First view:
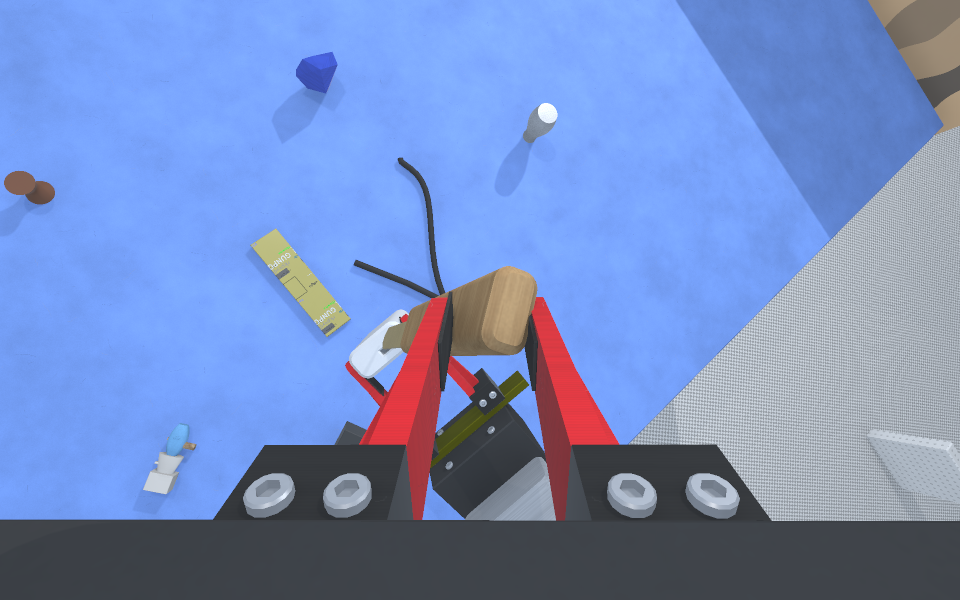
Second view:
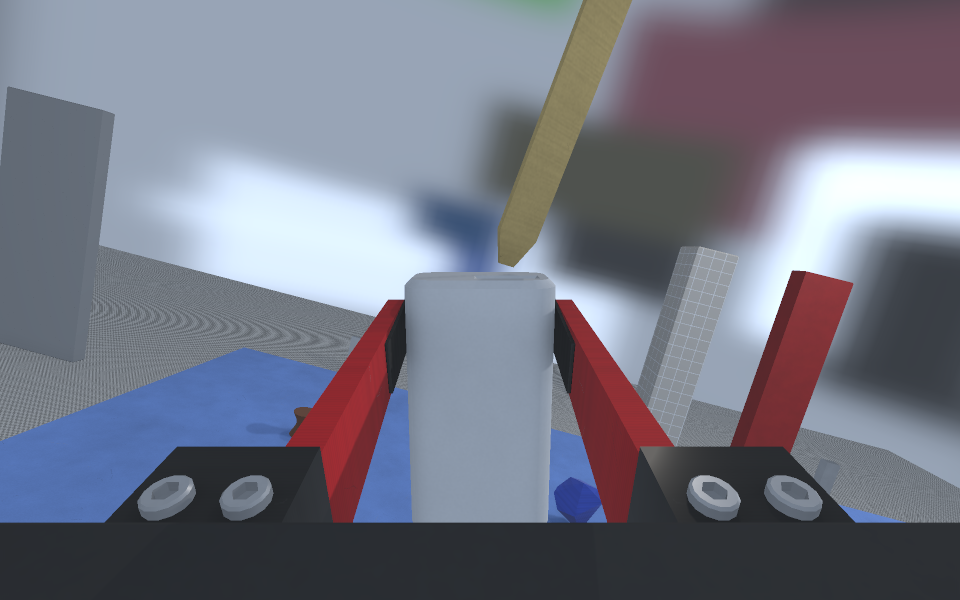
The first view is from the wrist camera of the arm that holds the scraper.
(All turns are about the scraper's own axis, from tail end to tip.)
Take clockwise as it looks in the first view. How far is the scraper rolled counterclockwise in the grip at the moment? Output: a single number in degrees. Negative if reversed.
-15
